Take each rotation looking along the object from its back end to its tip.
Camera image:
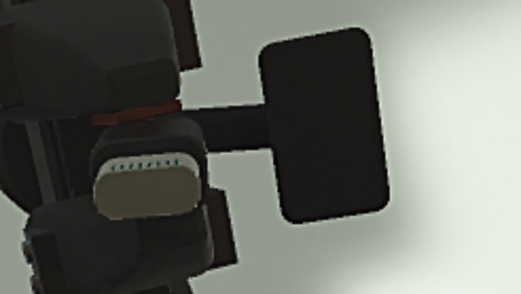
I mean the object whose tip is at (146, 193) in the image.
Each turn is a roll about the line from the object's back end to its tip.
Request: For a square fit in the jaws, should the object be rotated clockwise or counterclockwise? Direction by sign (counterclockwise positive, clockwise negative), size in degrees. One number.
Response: -6
